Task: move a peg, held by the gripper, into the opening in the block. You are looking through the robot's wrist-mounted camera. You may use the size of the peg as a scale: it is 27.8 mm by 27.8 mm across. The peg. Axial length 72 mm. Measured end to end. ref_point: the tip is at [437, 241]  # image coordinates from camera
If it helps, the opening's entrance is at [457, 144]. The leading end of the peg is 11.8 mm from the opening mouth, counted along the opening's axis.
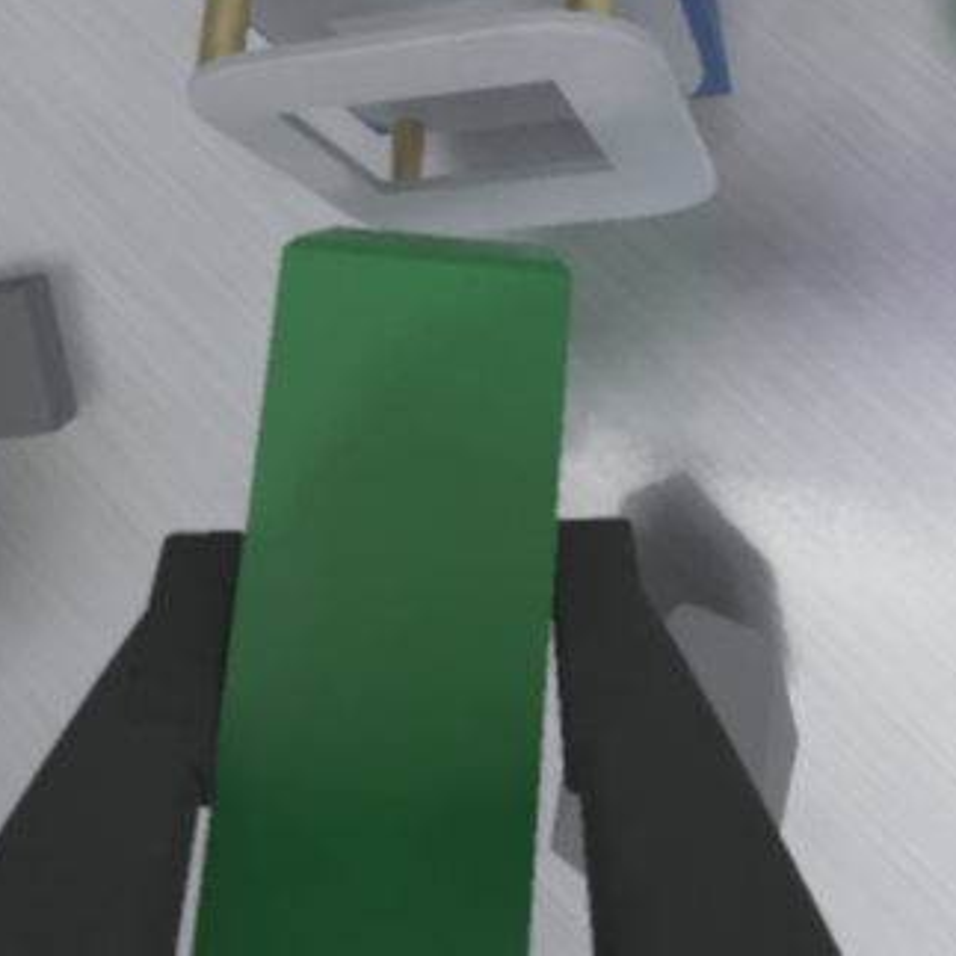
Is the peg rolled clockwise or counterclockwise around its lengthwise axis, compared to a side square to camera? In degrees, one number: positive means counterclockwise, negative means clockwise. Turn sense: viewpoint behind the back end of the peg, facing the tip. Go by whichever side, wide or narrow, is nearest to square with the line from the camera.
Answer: 3

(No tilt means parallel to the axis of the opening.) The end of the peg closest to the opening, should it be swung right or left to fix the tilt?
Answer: It should be swung left.

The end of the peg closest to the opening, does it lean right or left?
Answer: It leans right.

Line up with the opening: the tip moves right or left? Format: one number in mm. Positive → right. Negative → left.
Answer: 2.2

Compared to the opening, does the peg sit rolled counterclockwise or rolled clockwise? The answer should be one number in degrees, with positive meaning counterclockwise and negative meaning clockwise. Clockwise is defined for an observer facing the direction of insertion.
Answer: -17

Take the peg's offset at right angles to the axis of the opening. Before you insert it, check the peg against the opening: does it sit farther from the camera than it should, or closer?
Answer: Closer

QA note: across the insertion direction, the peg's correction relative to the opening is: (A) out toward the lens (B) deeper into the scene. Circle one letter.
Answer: B

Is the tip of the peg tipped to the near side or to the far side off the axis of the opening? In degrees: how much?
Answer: 17 deg to the near side

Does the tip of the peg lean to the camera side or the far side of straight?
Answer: It leans to the camera side, by 17°.

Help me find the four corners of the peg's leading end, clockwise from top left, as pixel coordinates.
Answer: [296, 235], [337, 225], [551, 245], [562, 261]

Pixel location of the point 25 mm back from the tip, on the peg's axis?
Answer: [412, 498]

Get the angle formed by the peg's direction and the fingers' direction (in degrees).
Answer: 50

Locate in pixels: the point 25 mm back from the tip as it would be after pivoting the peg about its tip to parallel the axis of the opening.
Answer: [433, 509]

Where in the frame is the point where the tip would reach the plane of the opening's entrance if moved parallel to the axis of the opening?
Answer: [438, 135]

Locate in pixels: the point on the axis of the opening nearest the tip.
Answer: [456, 248]
